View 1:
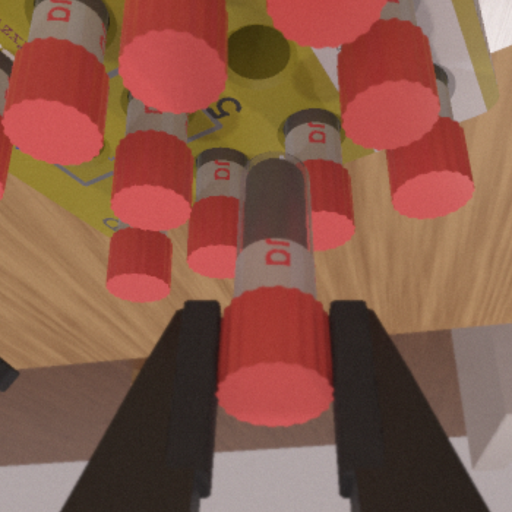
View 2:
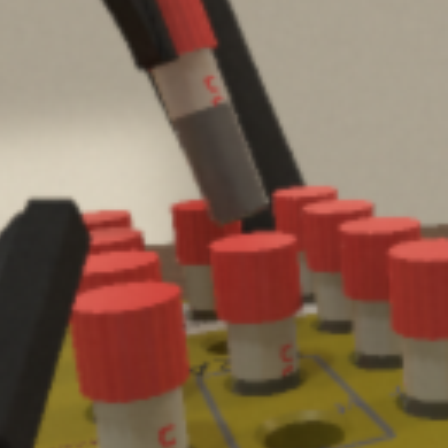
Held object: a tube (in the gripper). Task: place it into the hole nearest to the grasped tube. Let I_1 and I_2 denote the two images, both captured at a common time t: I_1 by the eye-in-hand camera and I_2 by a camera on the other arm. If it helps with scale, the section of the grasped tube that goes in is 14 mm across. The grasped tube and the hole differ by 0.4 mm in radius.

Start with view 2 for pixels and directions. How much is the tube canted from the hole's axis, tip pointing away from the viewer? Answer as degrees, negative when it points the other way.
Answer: -4

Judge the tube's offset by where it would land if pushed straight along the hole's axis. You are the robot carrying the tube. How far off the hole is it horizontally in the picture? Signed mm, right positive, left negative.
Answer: +3.7 mm

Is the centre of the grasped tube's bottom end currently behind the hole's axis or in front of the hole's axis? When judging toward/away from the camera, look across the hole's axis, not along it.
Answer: Behind

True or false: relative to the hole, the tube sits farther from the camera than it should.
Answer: True
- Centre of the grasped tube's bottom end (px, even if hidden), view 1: (275,178)
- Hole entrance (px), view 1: (257,58)
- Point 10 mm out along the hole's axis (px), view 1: (257,93)
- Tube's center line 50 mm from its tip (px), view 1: (275,381)
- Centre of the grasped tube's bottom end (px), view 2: (241,215)
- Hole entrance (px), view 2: (238,341)
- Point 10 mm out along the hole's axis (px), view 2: (234,301)
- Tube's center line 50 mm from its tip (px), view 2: (160,7)
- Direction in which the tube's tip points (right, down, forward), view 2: [0.33, 0.92, 0.19]
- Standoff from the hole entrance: 29.9 mm
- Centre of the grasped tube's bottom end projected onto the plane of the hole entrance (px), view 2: (253,336)
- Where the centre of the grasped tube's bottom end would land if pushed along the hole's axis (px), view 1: (272,68)
